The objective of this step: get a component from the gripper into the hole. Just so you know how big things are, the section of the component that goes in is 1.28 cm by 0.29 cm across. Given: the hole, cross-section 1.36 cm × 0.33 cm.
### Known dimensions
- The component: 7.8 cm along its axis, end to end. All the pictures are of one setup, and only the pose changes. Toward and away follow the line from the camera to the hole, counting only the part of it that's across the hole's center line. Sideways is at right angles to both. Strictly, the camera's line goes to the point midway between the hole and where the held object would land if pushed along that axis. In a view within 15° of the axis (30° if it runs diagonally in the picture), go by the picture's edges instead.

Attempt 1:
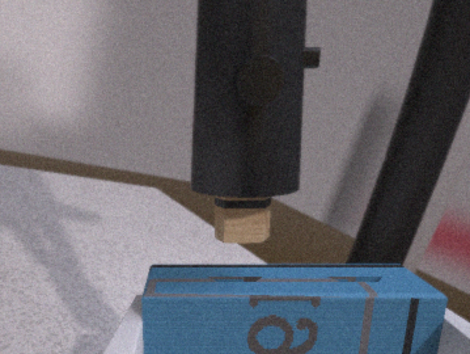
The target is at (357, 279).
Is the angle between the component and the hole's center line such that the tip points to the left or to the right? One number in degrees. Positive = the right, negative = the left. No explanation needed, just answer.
-0.9
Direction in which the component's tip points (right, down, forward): [0.01, 0.93, 0.37]

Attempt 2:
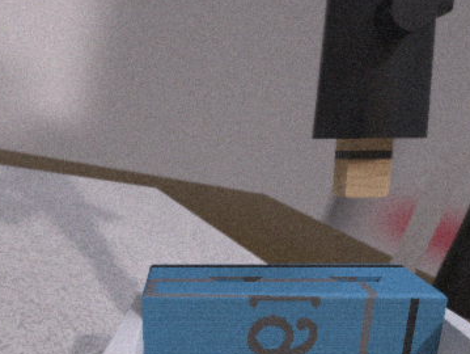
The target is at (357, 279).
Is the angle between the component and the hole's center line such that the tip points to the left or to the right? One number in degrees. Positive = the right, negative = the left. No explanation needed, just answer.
1.4
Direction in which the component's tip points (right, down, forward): [0.01, 0.97, 0.24]

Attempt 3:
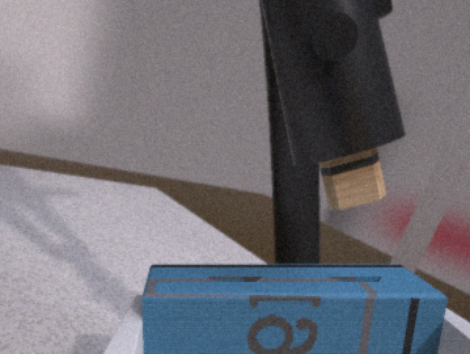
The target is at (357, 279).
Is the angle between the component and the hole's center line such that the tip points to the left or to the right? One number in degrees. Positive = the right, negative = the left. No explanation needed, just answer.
16.7
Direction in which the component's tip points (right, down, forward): [0.30, 0.93, 0.23]

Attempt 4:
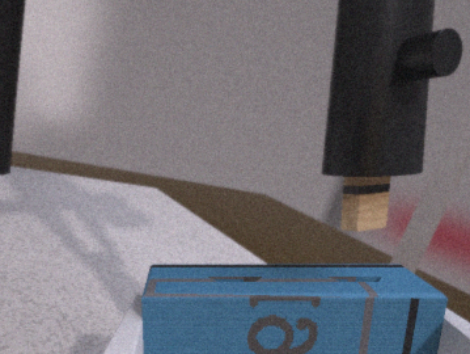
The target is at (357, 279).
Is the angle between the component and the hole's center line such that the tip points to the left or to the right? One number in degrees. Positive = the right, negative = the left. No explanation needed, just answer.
1.9
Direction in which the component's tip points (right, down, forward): [0.02, 0.97, 0.25]
